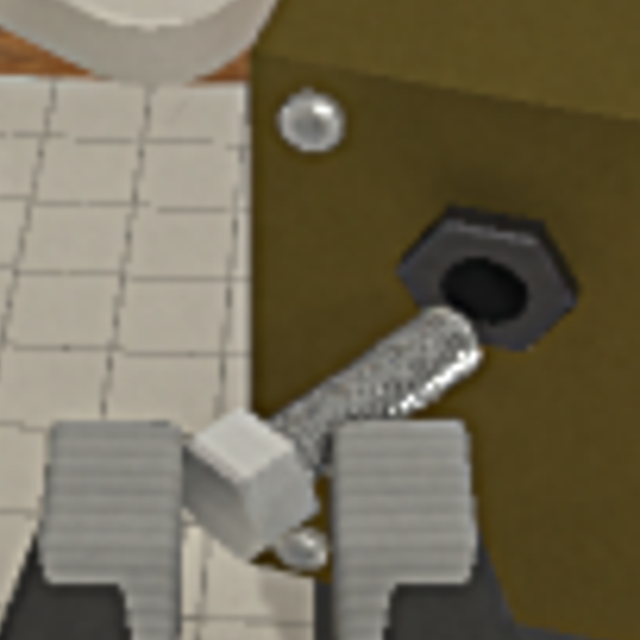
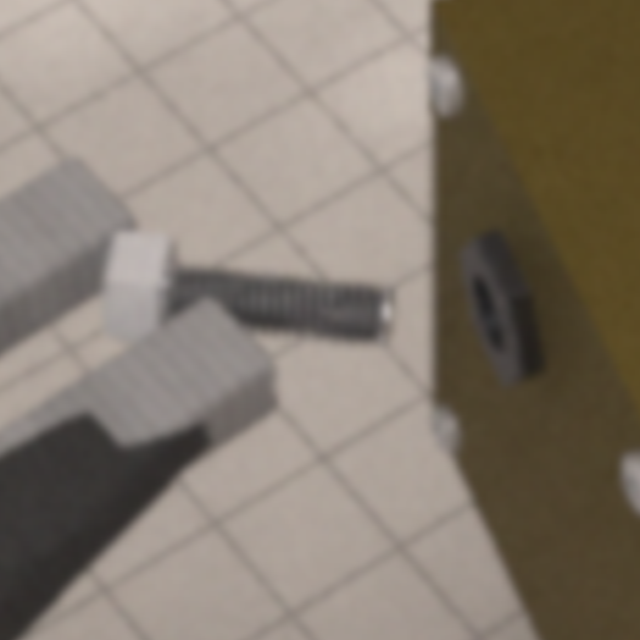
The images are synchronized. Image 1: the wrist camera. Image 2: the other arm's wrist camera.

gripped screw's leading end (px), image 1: x=452, y=338
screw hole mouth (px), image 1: x=484, y=291
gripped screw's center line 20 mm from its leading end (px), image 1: x=265, y=470
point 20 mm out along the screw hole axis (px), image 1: x=423, y=465
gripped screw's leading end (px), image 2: x=390, y=317
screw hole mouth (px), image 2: x=488, y=313
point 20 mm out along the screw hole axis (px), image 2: x=279, y=379
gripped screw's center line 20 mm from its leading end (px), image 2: x=167, y=293
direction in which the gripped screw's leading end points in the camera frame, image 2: [0.99, 0.12, -0.04]
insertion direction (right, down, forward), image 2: [0.93, -0.33, 0.17]
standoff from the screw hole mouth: 9.1 mm
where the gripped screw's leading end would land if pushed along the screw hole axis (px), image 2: x=486, y=287
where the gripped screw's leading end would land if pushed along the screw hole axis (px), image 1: x=479, y=262

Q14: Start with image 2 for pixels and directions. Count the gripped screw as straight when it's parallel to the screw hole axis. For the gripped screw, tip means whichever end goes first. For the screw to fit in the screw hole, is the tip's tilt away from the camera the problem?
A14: No

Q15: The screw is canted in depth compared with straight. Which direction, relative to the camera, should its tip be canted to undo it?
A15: Away from the camera

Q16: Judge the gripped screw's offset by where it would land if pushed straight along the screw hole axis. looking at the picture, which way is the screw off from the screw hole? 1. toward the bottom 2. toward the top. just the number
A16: 2

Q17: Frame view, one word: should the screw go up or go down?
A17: down

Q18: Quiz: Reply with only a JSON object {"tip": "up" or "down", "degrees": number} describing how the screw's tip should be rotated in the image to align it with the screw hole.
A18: {"tip": "up", "degrees": 23}

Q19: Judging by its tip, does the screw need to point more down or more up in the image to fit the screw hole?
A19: up

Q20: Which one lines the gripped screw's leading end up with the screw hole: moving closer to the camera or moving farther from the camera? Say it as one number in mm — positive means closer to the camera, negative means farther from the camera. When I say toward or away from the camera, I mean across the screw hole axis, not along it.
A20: -2.2
